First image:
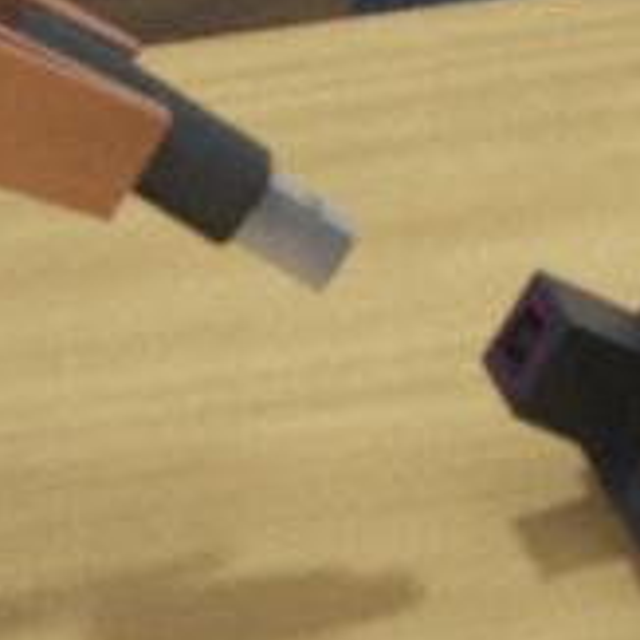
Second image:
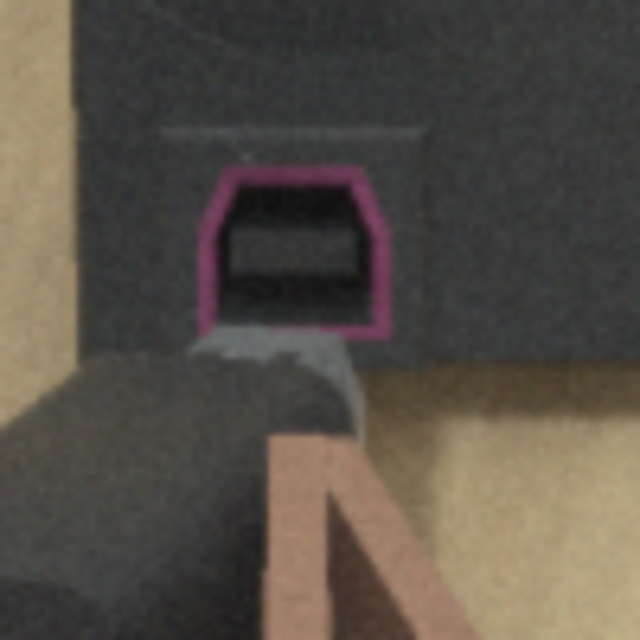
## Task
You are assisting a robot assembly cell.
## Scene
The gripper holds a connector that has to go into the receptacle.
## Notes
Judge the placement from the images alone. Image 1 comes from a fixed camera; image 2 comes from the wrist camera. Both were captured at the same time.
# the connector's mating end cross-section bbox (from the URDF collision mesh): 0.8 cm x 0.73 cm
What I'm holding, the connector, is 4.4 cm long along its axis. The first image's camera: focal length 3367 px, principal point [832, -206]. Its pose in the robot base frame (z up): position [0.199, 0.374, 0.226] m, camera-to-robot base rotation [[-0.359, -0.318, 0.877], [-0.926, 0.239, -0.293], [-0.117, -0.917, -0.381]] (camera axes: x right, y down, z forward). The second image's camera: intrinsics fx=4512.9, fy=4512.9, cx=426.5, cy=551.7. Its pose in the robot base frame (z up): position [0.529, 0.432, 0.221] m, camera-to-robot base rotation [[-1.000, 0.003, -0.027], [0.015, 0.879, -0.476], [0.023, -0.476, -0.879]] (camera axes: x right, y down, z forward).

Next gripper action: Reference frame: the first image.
Tilt the connector's rear end 8 deg toward the bottom of the picture and 12 deg nearer to the camera, pivoting on its tip. Shift the connector 0.5 mm nearer to the camera. Then push it straight in.
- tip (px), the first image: [338, 257]
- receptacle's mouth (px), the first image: [522, 340]
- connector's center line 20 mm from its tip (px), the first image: [186, 161]
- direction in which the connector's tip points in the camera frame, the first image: [0.79, 0.55, 0.25]
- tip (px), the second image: [279, 405]
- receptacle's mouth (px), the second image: [293, 254]
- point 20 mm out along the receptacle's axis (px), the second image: [293, 374]
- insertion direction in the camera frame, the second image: [-0.03, -0.34, 0.94]
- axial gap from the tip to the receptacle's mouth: 25.0 mm
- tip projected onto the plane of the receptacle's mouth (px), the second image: [281, 252]
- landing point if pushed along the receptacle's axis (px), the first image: [521, 337]

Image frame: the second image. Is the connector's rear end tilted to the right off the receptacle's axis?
no
